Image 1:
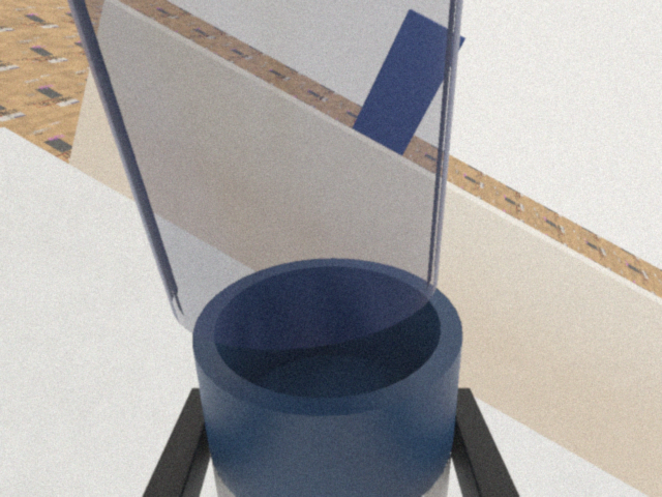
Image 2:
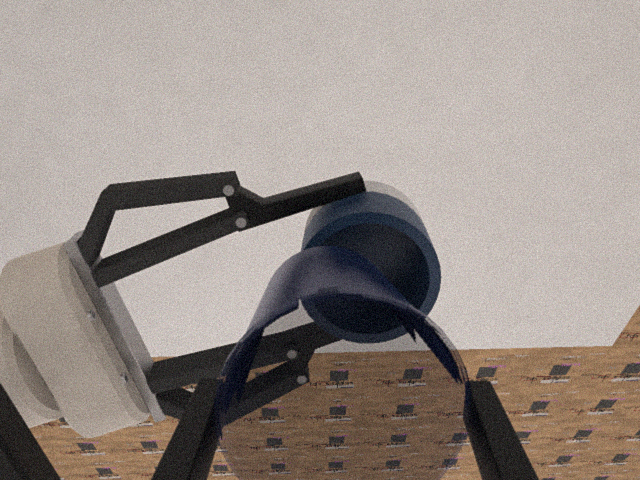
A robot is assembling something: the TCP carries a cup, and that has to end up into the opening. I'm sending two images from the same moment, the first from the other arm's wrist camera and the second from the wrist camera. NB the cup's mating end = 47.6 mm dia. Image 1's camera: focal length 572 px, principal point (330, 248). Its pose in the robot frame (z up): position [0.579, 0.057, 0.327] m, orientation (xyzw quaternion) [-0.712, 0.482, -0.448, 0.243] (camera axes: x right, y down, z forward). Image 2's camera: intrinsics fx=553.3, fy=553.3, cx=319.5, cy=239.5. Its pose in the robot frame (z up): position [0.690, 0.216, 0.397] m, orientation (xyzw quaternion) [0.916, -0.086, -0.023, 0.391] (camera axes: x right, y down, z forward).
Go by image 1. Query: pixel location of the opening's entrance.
(327, 320)
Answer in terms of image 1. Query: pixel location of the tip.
(305, 280)
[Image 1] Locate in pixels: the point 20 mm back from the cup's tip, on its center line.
(292, 173)
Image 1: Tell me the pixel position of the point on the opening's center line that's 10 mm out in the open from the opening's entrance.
(325, 282)
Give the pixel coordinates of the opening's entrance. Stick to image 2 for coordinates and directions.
(368, 280)
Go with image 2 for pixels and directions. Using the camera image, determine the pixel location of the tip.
(326, 306)
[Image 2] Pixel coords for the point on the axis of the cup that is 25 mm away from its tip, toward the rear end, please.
(331, 334)
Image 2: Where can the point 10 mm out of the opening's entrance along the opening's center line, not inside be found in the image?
(369, 291)
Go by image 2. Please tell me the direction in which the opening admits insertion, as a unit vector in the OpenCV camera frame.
[0.04, -0.35, 0.94]
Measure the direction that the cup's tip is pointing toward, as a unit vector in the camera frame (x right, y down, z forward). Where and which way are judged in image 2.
[-0.05, -0.26, 0.96]
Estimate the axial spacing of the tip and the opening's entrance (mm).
20.0 mm
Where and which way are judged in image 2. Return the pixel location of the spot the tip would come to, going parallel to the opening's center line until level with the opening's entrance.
(328, 283)
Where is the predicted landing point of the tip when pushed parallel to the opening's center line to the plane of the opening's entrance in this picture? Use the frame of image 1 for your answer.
(309, 367)
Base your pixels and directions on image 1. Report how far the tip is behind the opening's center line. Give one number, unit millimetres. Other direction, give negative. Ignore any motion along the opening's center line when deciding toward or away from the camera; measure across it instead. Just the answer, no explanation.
-16.0
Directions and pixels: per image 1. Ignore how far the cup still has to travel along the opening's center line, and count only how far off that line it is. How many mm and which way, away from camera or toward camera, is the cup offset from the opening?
16.0 mm toward the camera.
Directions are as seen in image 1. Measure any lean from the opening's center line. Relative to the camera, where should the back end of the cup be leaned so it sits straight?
Toward the camera
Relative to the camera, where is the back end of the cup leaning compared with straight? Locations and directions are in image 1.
Away from the camera
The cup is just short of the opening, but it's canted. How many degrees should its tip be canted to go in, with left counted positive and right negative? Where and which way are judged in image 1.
+3°
